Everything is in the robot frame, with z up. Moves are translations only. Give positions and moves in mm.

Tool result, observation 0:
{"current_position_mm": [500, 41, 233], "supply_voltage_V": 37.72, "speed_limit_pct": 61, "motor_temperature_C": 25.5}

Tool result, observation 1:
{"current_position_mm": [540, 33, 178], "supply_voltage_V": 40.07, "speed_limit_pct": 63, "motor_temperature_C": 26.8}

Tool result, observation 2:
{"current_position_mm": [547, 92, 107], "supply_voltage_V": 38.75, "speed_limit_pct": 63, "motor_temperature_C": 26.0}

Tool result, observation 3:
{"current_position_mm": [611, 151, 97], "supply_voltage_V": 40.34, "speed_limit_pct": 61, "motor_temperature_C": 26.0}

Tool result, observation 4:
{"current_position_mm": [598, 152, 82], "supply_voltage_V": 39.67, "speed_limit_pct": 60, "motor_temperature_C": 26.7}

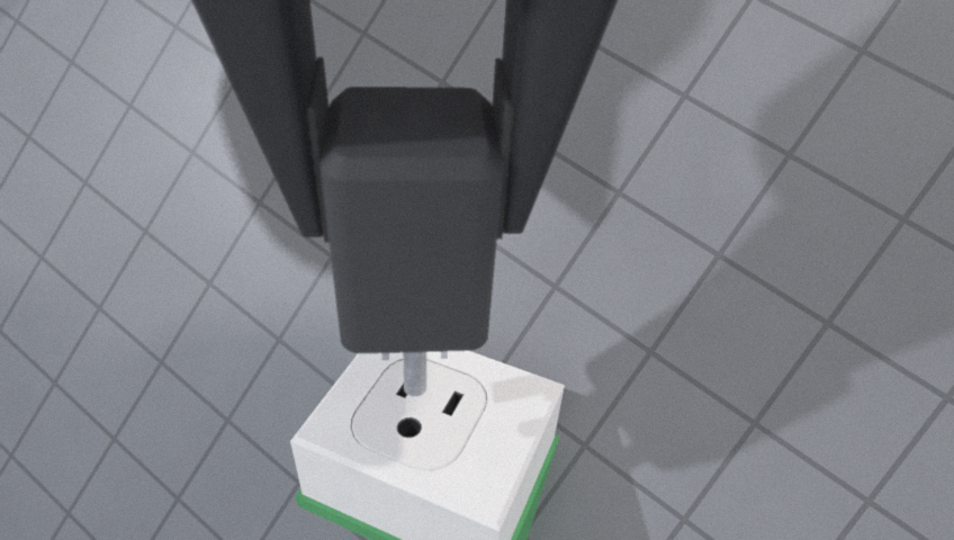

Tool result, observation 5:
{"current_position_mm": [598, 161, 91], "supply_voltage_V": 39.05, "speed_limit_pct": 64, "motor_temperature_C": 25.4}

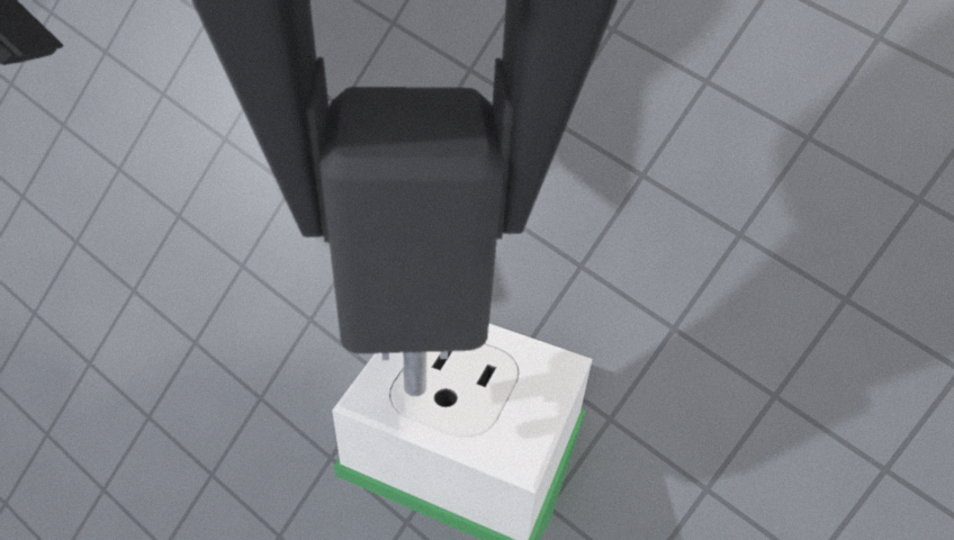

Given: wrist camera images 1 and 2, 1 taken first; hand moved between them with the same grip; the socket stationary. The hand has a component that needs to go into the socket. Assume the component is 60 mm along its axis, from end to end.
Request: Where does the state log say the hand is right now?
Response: [598, 161, 91]

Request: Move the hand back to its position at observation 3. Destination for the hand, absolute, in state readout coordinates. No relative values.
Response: [611, 151, 97]

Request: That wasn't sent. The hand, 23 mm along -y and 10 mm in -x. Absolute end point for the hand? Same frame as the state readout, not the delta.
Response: [588, 138, 91]
